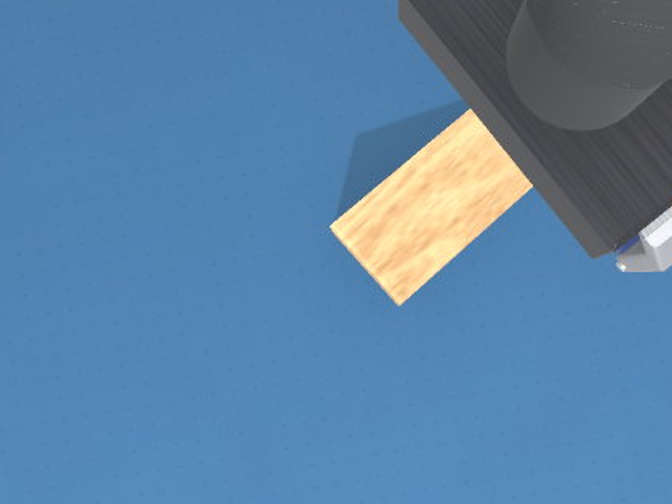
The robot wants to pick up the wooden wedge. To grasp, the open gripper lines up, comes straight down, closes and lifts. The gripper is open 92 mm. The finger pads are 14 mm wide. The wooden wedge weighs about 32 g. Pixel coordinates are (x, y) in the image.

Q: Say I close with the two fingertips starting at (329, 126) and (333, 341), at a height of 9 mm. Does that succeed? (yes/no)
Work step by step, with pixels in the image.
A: Way in: clear.
The fingers overlap it by 17 mm from their tips.
They meet a corner or a slope.
That's too steep for friction to hold.
Answer: no
